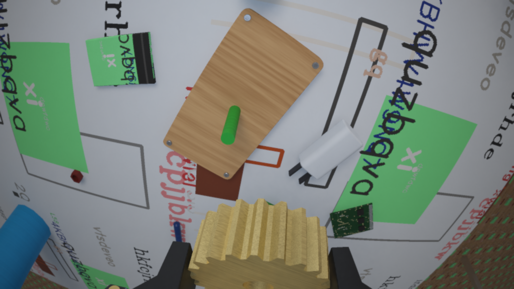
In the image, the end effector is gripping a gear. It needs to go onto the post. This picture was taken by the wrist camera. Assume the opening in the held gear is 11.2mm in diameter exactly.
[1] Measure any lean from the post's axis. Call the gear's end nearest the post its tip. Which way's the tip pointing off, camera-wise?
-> Toward the camera.
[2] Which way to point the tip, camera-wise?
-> Away from the camera.
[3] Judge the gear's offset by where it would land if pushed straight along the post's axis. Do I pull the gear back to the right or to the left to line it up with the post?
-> left
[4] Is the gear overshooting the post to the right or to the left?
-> right
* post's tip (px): (227, 138)
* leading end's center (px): (263, 238)
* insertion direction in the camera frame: [0.03, -0.53, 0.84]
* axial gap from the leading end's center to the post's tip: 70.0 mm
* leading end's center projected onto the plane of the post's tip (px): (265, 144)
